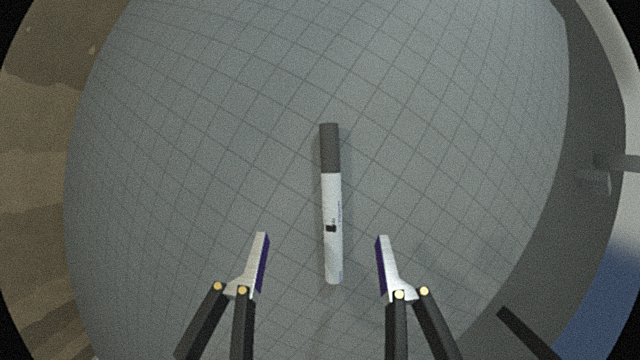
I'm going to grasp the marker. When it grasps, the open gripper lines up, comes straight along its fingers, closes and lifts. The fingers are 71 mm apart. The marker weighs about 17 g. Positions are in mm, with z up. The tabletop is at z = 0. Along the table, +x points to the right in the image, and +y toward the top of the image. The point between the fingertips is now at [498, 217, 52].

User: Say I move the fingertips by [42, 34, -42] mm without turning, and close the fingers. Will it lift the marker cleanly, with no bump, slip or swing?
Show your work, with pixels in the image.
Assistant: Open fingertips: [330, 180] and [412, 182]
Their height above the table: 10 mm
Way in: a finger hits the marker at [330, 194].
Answer: No

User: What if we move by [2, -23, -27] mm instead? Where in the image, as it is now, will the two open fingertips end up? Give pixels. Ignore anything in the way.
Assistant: [281, 251] and [369, 253]

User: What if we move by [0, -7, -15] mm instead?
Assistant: [274, 238] and [370, 241]
